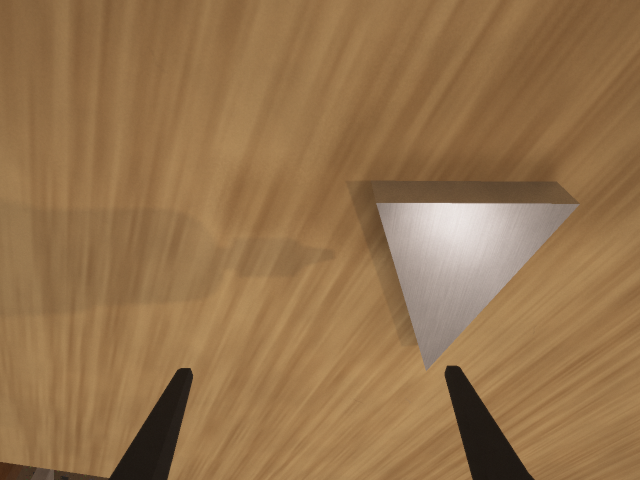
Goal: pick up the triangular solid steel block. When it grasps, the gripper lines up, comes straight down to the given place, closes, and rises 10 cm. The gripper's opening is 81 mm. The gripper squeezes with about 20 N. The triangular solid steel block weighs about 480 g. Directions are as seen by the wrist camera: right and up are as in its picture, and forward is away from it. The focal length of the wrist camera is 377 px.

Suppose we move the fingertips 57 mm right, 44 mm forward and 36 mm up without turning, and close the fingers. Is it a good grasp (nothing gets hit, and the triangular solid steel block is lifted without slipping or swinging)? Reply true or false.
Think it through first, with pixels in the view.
Open fingertips: [357, 254] and [543, 252]
Their height above the table: 4 mm
Way in: clear.
The fingers overlap it by 12 mm from their tips.
Width at the pads: 51 mm
Once gripped, the pads press on it about 20° from head-on.
Weight: about 480 g
Center of mass: [450, 261], 2 mm horizontally from the middle of where it's gripped
The pads can hold that.
Answer: true

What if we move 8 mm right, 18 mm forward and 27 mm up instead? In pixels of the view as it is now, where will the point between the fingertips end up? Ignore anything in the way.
[341, 280]

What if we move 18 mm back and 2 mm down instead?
[318, 400]

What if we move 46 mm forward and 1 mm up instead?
[319, 332]

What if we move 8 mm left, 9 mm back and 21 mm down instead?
[290, 451]

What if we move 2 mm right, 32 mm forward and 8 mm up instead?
[324, 323]

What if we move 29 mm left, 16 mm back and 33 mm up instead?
[215, 270]

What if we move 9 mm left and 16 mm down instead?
[291, 419]
